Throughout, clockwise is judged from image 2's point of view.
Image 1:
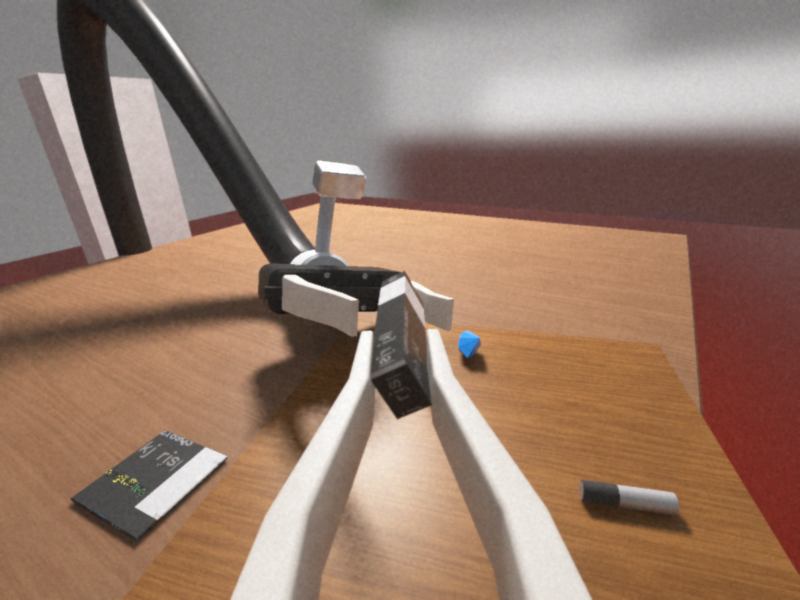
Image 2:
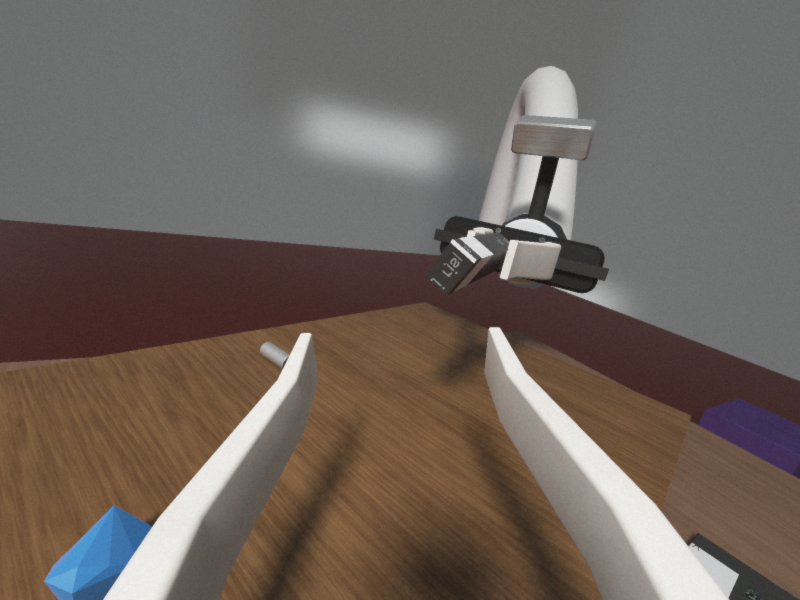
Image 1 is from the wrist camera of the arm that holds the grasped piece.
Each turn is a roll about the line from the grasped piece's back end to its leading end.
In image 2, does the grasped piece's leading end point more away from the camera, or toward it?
toward
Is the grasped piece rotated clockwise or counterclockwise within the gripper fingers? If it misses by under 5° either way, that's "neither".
clockwise
